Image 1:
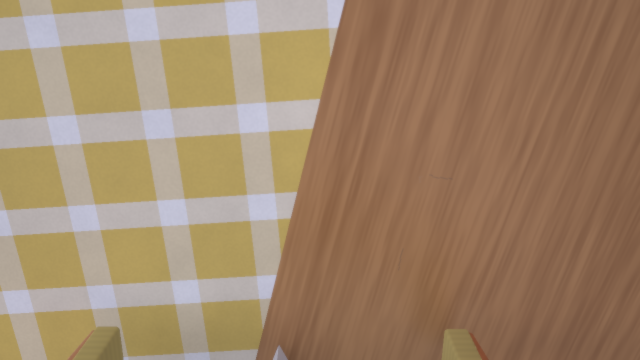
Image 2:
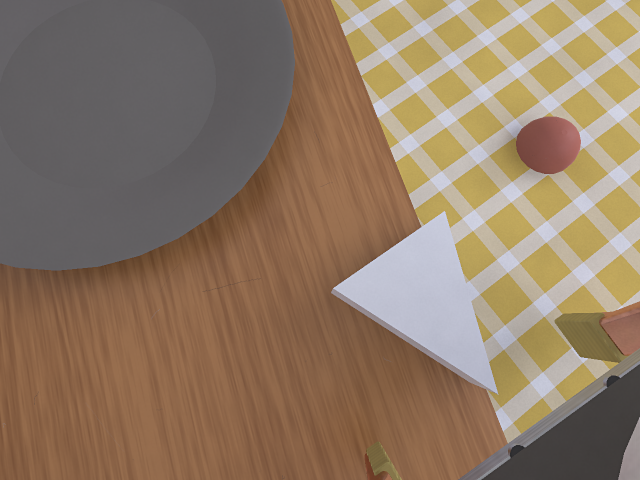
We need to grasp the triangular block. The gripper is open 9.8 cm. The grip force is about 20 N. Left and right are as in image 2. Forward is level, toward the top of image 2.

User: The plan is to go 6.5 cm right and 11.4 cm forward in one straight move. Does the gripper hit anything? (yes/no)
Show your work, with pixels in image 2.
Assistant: Path of the gripper's tip: (481, 398) to (584, 162)
Height above the table: 1.1 cm to 1.1 cm
After 4.5 cm, a finger hits the triangular block at (435, 353).
Answer: yes
